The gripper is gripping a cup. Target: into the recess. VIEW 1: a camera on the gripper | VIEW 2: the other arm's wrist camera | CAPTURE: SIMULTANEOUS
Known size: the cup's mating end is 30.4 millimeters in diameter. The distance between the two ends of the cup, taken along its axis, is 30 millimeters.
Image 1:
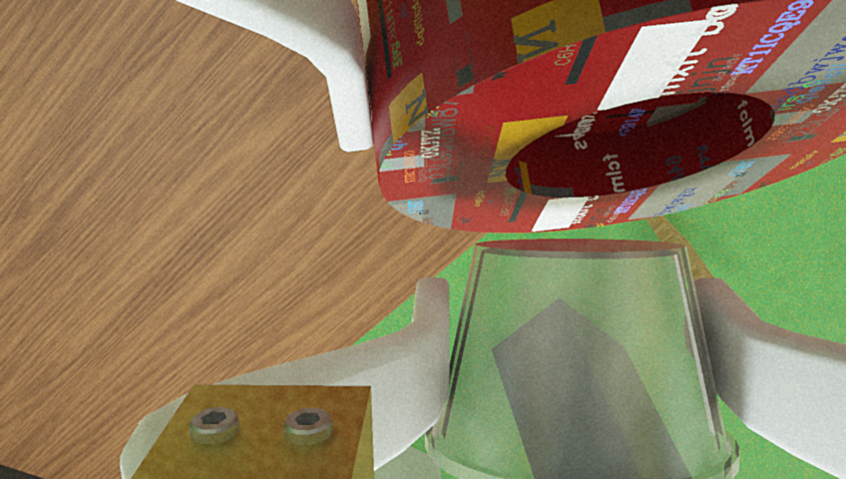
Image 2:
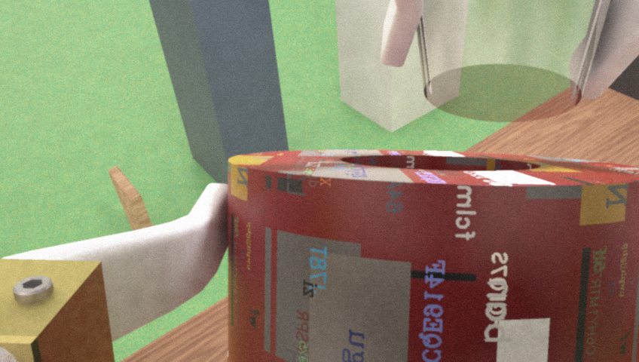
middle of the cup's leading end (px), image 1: (577, 244)
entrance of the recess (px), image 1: (635, 153)
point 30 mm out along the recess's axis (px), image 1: (677, 345)
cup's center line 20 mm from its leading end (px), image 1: (576, 377)
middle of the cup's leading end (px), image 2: (499, 96)
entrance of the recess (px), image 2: (436, 161)
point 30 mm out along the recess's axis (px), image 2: (442, 13)
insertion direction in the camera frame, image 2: [-0.02, 0.99, 0.11]
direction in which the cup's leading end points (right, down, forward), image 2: [-0.14, 0.97, -0.22]
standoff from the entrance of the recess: 14 mm
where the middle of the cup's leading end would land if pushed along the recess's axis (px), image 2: (496, 163)
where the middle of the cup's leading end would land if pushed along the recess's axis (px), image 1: (561, 159)
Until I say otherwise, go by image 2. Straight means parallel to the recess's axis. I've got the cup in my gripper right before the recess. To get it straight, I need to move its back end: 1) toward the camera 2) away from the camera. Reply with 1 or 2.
1
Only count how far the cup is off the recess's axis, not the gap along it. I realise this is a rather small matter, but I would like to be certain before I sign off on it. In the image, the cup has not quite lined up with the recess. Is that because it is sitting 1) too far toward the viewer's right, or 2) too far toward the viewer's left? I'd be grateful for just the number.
1
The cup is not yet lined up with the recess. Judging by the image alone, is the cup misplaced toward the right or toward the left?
Toward the right
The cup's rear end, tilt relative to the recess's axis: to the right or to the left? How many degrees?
2° right
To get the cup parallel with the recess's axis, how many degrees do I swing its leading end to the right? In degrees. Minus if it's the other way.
2
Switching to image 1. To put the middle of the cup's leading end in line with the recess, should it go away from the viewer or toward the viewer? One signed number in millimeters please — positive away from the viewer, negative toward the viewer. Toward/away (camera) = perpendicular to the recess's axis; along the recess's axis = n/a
5
